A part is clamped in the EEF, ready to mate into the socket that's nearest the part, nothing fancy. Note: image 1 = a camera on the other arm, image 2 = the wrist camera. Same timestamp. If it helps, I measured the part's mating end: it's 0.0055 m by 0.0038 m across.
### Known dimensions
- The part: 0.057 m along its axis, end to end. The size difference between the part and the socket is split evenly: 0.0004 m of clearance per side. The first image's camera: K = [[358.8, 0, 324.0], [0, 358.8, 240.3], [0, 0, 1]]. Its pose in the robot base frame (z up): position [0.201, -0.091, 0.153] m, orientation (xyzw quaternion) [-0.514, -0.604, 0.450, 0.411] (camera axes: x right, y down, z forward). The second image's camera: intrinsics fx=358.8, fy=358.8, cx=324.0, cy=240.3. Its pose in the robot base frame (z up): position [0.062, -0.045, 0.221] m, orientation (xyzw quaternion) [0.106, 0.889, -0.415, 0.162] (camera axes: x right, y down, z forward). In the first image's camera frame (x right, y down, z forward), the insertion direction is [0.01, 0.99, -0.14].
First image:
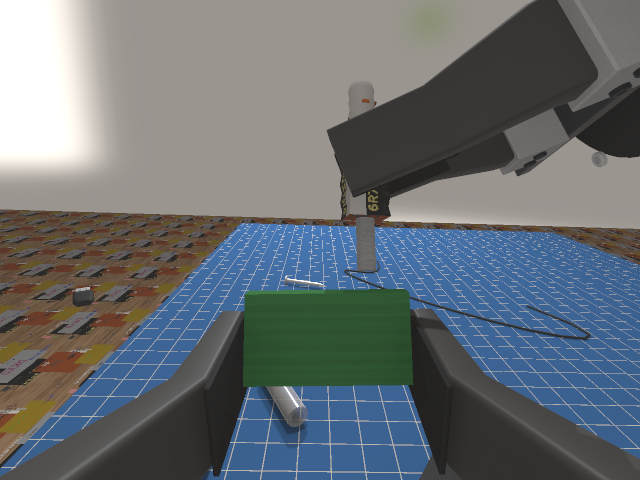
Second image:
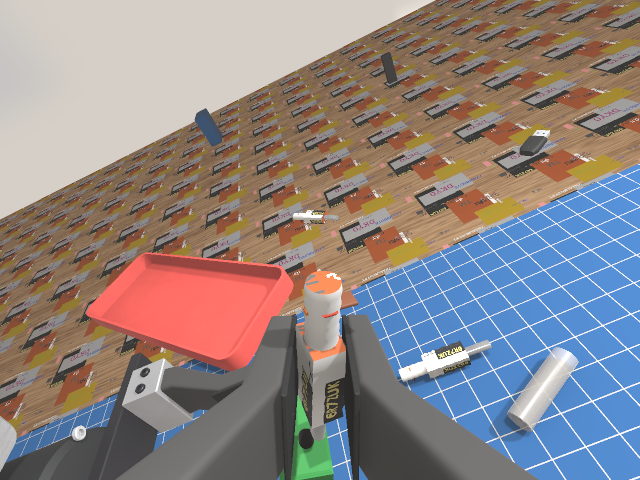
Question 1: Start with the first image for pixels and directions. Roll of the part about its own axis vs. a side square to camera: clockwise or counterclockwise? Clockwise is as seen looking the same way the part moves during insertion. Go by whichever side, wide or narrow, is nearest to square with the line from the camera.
Counterclockwise
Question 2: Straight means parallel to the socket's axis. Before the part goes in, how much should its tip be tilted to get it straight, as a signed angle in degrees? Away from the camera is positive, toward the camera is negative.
+2°
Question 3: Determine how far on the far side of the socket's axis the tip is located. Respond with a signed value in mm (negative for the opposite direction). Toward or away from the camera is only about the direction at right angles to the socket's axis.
4
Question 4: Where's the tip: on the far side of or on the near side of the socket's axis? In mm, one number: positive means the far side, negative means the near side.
4
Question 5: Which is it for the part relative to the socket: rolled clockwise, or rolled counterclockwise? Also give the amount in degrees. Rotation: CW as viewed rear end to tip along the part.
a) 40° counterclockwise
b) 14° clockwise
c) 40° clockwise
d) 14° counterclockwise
d
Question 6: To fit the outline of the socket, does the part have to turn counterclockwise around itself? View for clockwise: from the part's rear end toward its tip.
No
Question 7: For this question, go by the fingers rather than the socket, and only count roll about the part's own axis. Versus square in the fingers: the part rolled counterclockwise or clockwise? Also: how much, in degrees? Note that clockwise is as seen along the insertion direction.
Counterclockwise, 21°
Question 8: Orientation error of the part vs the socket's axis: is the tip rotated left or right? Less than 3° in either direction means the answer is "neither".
neither
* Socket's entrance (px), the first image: (363, 289)
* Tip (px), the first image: (366, 270)
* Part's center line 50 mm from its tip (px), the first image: (361, 109)
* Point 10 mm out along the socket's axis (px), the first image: (362, 253)
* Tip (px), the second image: (317, 432)
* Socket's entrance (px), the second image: (306, 438)
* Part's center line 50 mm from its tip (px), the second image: (322, 308)
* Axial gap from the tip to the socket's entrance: 5 mm
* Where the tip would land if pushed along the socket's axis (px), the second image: (317, 441)
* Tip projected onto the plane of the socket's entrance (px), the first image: (367, 289)
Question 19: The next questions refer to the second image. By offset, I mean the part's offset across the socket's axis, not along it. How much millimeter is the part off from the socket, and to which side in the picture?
3 mm to the right
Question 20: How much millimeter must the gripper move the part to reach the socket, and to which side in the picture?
3 mm to the left
